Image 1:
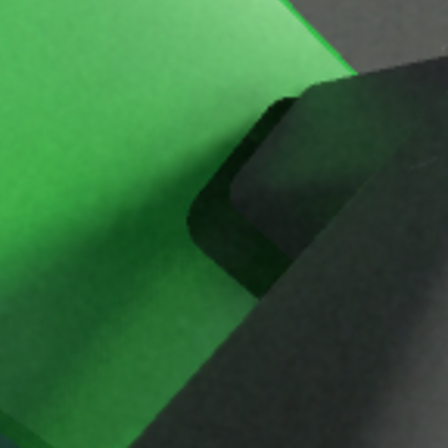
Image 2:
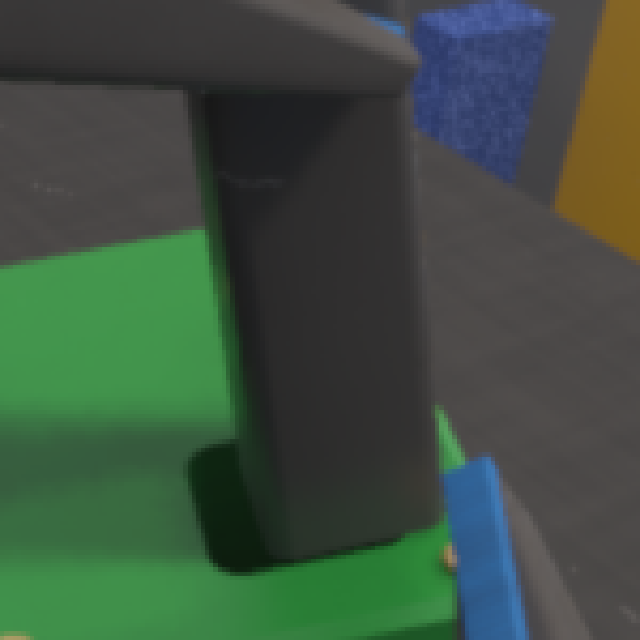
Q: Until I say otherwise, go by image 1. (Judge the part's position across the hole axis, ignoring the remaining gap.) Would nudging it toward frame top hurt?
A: Yes
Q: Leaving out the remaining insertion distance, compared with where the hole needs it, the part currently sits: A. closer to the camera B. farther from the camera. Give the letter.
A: B
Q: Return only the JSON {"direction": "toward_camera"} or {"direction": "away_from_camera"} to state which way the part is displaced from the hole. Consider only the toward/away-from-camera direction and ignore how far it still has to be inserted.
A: {"direction": "away_from_camera"}
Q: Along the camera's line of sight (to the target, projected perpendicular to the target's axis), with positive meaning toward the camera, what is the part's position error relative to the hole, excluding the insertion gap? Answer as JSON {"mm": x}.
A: {"mm": -4}
